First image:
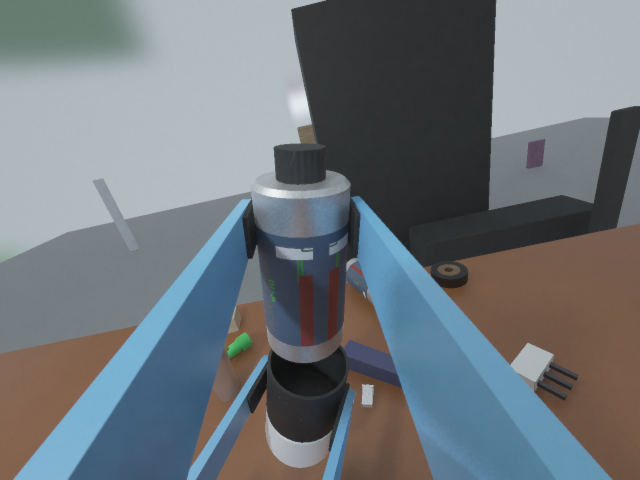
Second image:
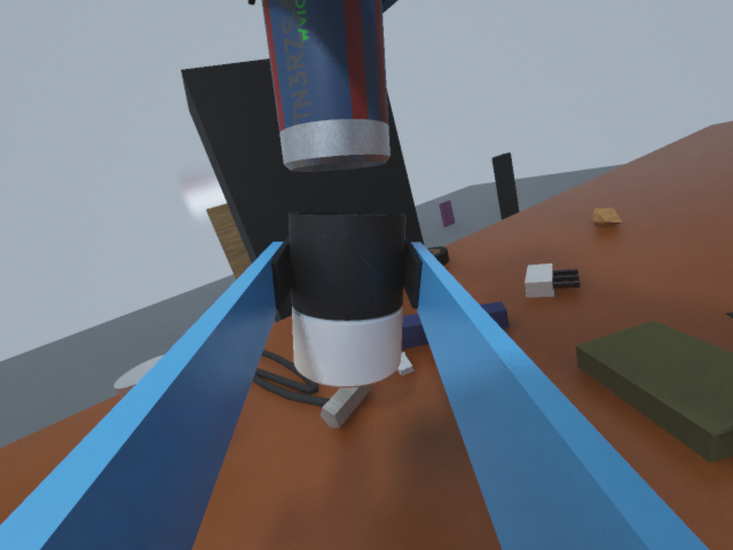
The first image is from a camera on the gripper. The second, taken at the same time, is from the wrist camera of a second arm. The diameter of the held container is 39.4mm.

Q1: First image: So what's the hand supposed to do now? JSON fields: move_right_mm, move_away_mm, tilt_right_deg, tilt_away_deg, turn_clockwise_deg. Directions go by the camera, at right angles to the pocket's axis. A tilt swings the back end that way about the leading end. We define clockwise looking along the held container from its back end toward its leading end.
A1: {"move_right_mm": 3.1, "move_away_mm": -1.8, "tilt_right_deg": 6, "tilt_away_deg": 1, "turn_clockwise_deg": 0}
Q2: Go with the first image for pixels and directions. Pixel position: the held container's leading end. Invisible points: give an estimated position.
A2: (305, 333)
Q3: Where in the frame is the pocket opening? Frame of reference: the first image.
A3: (308, 360)
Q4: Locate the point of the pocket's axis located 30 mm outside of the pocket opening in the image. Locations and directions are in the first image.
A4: (313, 317)
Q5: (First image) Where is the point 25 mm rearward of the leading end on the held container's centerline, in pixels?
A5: (304, 295)
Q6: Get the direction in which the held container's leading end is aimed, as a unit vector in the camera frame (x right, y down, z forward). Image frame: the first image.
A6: [0.00, 0.90, 0.43]
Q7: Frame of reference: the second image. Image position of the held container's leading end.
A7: (338, 167)
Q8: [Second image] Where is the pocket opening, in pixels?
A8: (347, 213)
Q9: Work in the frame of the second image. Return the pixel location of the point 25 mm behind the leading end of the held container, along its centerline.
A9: (331, 93)
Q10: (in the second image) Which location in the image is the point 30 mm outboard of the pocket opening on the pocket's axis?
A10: (347, 130)
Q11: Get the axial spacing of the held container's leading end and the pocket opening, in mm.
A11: 17.2
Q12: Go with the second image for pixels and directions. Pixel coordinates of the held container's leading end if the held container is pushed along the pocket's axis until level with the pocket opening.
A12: (338, 213)
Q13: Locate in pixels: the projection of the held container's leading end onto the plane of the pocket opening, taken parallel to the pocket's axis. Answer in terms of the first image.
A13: (303, 356)
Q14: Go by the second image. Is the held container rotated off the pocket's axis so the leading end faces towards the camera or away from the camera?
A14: Away
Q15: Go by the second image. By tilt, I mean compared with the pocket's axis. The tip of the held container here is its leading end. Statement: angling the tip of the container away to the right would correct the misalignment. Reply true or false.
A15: false
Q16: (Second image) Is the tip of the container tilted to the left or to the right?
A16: The tip is tilted to the right.
